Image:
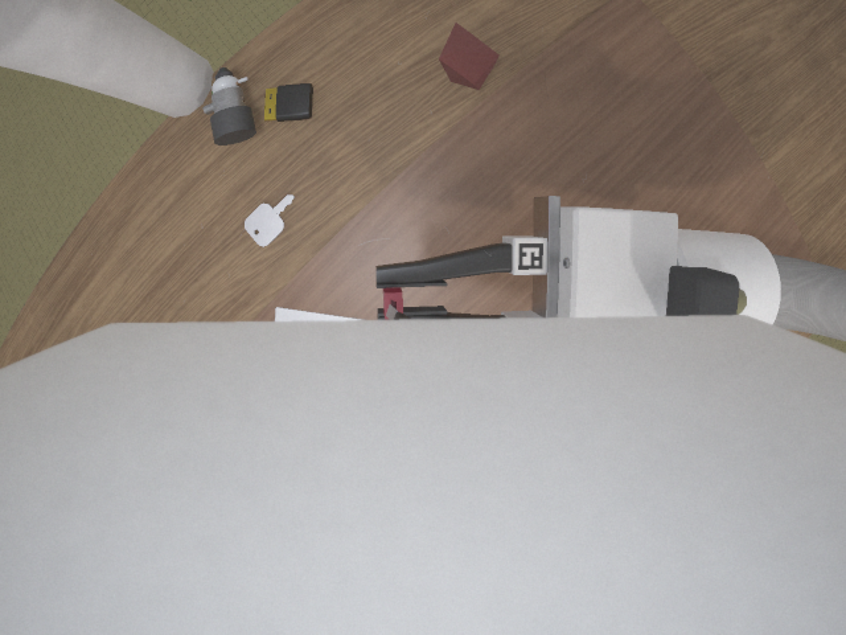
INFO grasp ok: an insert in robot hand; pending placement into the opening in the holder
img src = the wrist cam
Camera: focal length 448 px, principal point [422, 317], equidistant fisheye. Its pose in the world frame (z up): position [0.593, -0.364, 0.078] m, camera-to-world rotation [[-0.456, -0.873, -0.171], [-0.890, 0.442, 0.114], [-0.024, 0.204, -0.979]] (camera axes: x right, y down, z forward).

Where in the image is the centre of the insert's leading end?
[389, 309]

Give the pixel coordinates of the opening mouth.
[393, 306]

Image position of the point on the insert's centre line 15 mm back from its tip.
[397, 317]

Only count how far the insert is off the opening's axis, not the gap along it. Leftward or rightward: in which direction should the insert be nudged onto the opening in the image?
Rightward

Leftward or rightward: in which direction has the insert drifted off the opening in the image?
Leftward

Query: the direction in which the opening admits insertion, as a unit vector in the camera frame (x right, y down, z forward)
[-0.10, -0.22, 0.97]

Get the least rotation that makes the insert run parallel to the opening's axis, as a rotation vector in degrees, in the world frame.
[-10, 5, 0]

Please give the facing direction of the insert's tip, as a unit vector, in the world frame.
[0.16, 0.27, -0.95]

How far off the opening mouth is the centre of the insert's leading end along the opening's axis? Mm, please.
Hard to tell from nearly end-on: about 0 to 17 mm. A side view would help.

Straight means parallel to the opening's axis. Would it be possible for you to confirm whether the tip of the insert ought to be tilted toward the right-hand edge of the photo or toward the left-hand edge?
It ought to be tilted toward the right-hand edge.

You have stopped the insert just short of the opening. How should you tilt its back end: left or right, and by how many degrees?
Left, 11°

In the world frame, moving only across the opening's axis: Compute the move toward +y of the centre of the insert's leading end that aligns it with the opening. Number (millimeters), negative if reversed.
-2.0

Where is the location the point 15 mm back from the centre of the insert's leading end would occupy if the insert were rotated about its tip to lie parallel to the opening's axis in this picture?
[390, 317]

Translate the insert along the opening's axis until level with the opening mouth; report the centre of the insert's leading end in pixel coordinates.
[389, 307]

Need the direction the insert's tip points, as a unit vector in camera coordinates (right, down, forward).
[-0.29, -0.22, 0.93]

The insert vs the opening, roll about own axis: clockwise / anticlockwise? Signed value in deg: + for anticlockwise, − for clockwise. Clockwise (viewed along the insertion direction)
-21
